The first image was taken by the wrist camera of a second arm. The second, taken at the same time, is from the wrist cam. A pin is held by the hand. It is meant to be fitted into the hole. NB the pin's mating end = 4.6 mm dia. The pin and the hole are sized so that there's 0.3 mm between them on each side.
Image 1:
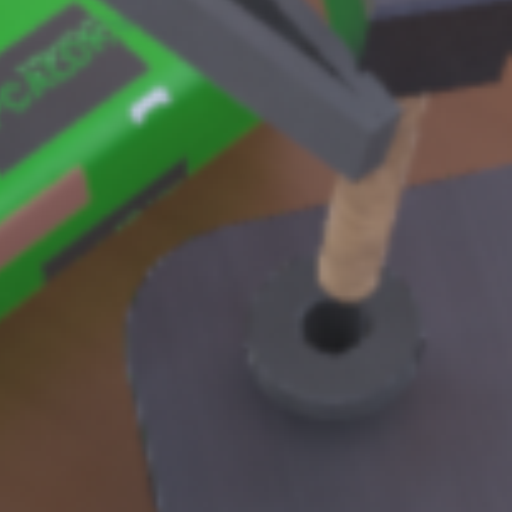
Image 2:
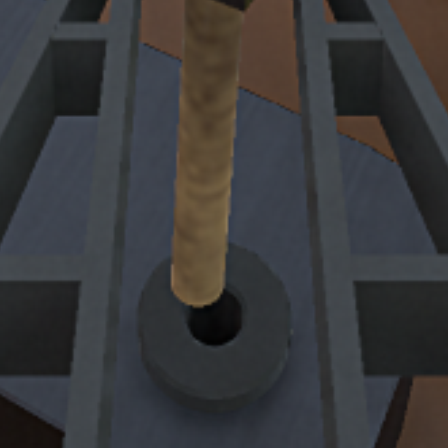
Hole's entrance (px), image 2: x=214, y=313
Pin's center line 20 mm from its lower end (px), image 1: x=377, y=150
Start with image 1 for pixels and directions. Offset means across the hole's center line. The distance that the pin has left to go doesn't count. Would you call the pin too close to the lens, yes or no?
No
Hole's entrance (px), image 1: x=333, y=323
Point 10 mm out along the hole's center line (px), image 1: x=332, y=251
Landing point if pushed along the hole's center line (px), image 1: x=348, y=311
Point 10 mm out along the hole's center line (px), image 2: x=216, y=255
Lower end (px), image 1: x=348, y=271
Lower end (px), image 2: x=197, y=282
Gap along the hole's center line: 5.6 mm
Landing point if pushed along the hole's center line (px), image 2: x=196, y=314
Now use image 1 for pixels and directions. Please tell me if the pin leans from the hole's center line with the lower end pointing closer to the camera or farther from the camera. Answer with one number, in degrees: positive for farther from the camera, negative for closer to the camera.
9
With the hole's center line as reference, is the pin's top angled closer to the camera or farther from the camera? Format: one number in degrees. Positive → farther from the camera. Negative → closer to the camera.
-9
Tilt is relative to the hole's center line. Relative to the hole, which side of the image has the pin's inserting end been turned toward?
Left
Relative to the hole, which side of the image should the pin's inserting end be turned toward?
Right
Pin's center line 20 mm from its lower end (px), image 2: x=207, y=110
